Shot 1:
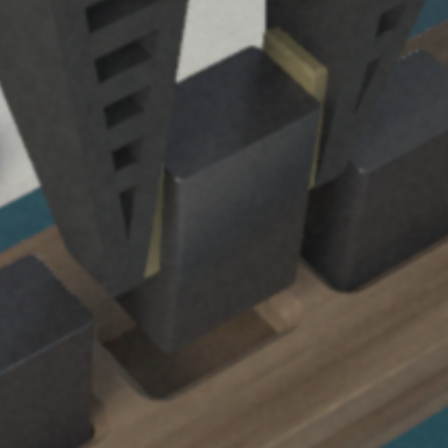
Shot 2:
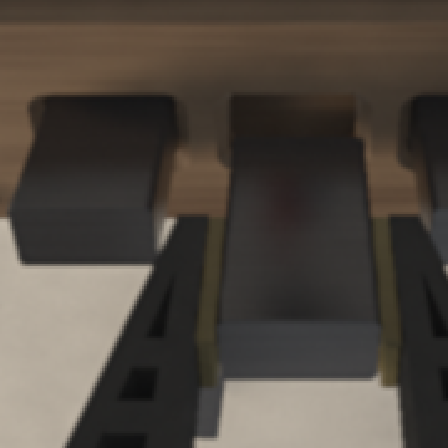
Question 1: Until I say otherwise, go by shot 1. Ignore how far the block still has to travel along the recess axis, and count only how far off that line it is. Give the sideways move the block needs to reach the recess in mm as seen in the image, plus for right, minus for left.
-0.9 mm

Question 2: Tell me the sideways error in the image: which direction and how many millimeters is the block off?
Right, 0.9 mm
